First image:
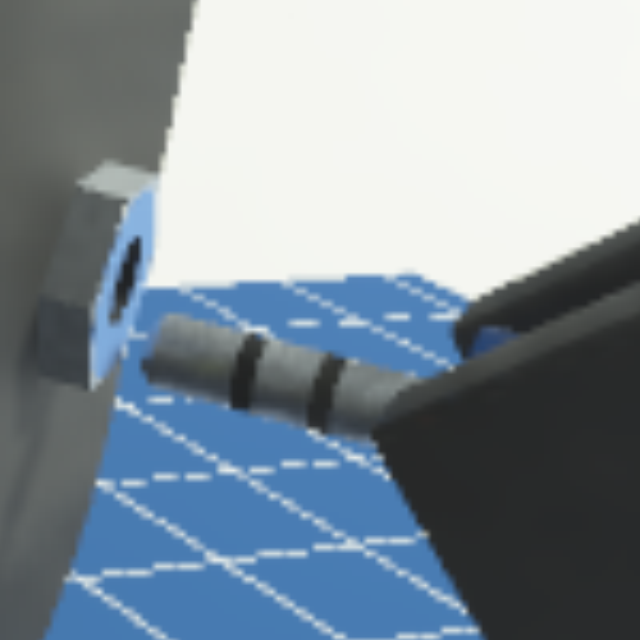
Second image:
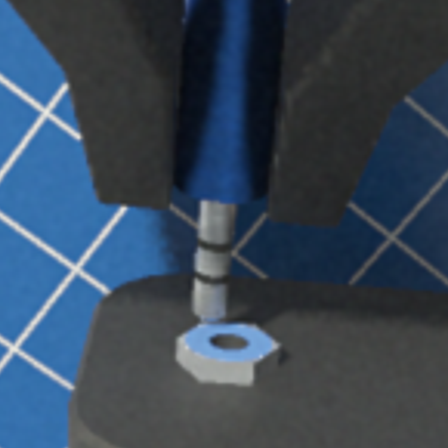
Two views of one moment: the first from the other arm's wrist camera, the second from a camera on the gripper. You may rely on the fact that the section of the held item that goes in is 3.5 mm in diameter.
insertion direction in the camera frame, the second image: [-0.09, 0.86, 0.51]
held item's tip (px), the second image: (208, 315)
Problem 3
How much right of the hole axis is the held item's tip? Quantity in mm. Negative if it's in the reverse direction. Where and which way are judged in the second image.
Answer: -2.2
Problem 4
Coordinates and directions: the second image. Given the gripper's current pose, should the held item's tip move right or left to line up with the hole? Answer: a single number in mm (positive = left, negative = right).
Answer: -2.2
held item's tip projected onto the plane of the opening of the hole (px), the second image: (208, 326)
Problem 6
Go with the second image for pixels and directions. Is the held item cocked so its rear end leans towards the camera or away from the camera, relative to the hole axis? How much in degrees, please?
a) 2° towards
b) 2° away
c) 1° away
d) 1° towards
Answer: a
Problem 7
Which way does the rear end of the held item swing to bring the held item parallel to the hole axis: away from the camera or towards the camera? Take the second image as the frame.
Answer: away
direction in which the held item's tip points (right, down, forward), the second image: [-0.11, 0.84, 0.53]
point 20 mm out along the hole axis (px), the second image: (242, 148)
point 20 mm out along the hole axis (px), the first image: (584, 410)
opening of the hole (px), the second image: (228, 342)
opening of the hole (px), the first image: (124, 281)
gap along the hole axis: 1.3 mm
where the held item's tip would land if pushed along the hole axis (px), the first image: (123, 339)
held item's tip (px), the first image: (150, 347)
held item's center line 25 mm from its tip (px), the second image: (230, 73)
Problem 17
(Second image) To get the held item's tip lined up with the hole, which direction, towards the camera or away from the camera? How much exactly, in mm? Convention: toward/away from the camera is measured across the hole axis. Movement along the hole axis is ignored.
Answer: towards, 3.4 mm
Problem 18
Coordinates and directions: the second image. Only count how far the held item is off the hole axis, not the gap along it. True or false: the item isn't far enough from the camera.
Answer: False
